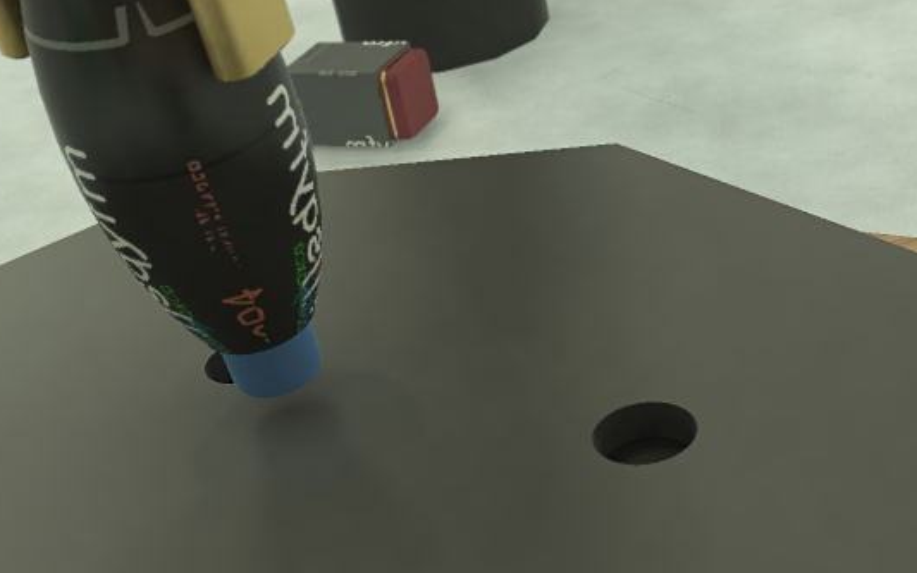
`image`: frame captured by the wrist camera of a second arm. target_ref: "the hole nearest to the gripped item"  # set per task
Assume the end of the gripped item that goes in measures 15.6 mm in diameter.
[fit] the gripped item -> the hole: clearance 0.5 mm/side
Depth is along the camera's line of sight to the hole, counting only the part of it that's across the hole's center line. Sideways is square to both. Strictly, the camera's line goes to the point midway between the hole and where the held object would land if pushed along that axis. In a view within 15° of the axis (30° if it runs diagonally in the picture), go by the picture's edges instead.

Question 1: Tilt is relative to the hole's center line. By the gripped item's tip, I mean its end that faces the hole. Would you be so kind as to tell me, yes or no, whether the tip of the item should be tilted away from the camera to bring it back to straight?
No

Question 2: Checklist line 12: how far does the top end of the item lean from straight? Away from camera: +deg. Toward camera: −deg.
-6°

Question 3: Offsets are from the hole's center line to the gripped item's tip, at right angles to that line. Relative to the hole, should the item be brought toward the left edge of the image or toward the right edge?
It should be brought toward the left edge.

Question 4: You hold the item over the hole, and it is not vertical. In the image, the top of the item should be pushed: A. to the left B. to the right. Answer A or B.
B

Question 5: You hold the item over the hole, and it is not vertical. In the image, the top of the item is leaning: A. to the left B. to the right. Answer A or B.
A

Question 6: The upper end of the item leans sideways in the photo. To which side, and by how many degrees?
Left, 2°

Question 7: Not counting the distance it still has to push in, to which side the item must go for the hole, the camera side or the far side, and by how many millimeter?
To the far side, 16 mm.

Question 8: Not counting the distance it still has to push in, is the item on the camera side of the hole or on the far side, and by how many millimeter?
On the camera side, 16 mm.

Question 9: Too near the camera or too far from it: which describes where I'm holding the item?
Too near the camera.
